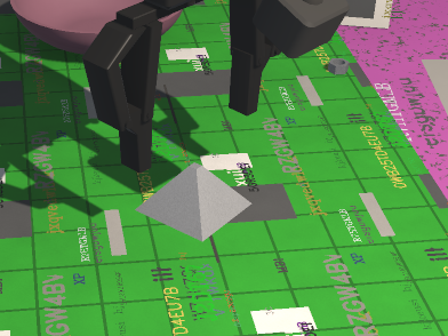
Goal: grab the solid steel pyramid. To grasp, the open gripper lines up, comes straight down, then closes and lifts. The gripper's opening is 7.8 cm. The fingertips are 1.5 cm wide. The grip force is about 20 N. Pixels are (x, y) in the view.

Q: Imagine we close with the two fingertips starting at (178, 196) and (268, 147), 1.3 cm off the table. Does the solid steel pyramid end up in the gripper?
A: No
